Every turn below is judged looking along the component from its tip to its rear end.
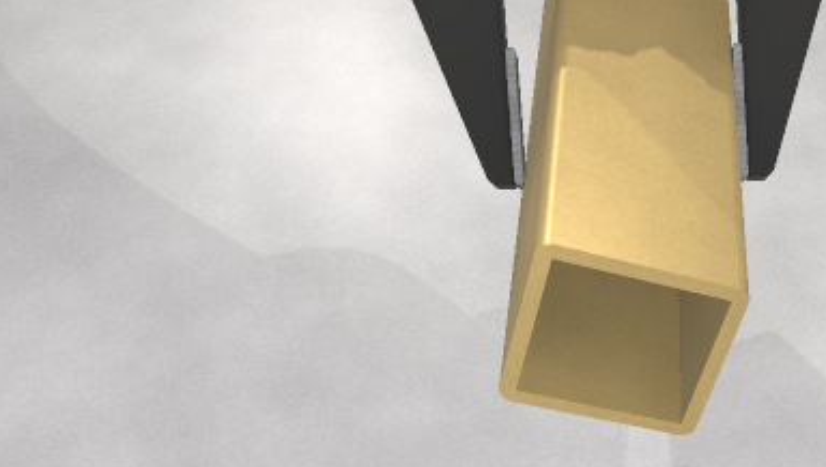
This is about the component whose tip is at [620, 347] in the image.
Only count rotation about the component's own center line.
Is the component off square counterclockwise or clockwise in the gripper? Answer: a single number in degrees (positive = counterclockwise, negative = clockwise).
-17
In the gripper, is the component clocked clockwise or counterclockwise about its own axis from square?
clockwise
